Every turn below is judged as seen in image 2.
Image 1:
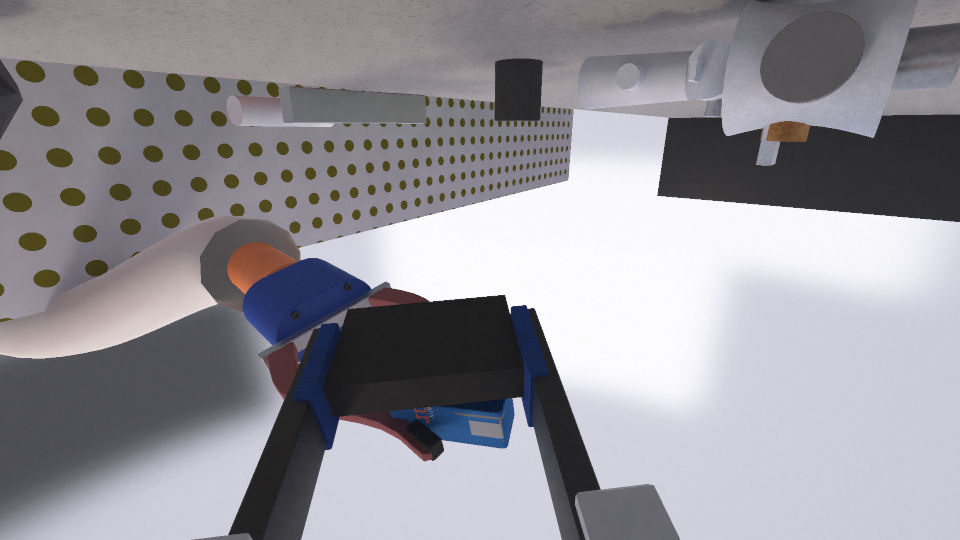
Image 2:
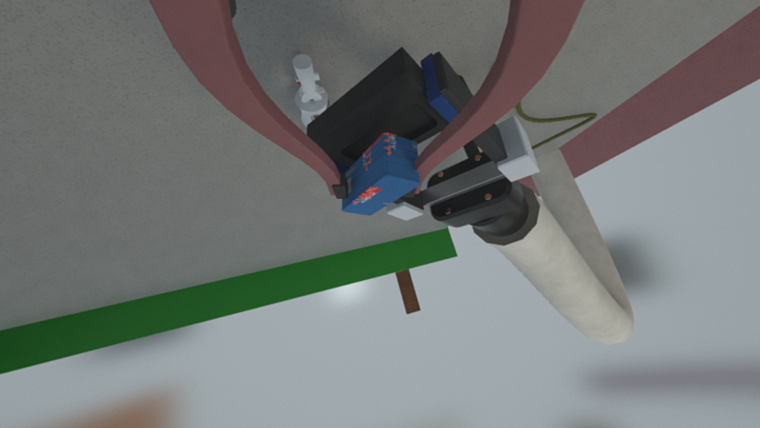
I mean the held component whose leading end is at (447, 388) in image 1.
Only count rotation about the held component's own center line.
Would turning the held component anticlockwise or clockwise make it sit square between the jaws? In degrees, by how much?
anticlockwise, 29 deg

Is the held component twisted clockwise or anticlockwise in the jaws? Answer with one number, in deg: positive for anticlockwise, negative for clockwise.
-29
